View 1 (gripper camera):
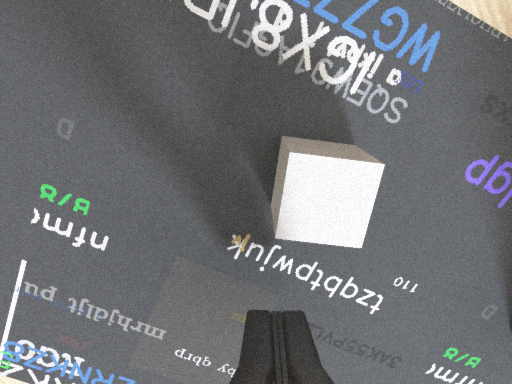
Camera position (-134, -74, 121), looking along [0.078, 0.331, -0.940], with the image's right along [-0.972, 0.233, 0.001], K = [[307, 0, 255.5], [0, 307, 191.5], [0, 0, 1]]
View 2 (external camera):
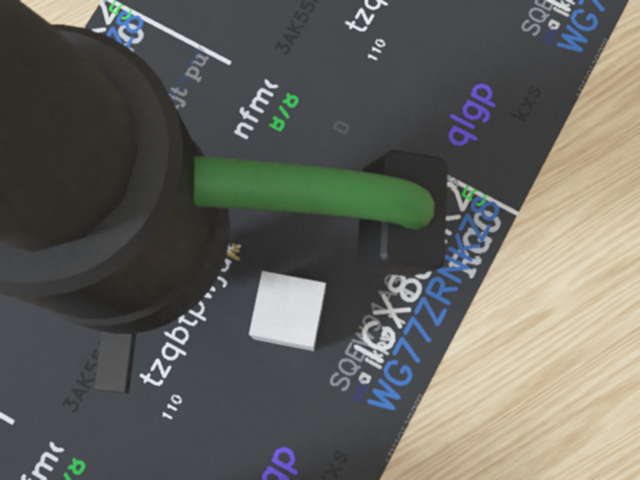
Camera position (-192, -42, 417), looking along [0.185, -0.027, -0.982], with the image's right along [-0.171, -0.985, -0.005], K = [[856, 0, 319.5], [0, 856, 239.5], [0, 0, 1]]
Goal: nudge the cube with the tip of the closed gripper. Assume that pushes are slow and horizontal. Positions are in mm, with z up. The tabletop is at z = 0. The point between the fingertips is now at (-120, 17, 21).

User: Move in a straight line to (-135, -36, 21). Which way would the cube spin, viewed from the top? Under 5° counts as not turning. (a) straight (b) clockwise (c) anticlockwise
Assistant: b
